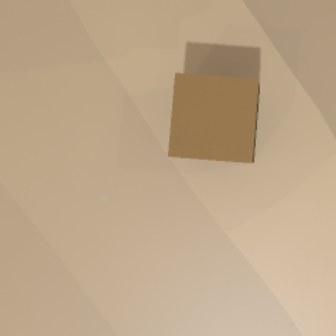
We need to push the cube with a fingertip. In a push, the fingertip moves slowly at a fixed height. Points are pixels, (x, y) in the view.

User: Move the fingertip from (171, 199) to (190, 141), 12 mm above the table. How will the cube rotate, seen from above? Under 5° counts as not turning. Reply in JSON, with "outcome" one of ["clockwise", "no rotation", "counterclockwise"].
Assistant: {"outcome": "clockwise"}
